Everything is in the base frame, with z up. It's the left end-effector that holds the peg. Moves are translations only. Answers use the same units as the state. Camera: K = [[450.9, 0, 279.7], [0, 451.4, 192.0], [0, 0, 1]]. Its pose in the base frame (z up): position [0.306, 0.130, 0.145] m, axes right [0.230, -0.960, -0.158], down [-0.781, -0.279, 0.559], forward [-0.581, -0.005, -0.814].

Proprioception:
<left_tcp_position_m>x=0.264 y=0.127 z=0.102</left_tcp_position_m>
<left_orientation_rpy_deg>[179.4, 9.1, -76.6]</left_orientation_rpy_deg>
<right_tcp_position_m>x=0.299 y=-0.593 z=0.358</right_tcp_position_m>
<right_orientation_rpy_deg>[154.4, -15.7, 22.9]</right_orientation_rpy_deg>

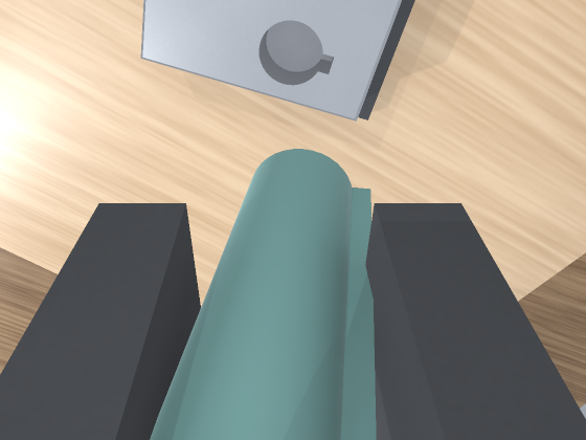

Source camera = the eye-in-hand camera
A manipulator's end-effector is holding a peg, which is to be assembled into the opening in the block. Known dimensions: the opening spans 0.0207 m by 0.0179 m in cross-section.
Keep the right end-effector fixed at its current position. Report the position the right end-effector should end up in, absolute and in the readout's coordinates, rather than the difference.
x=0.299 y=-0.593 z=0.358
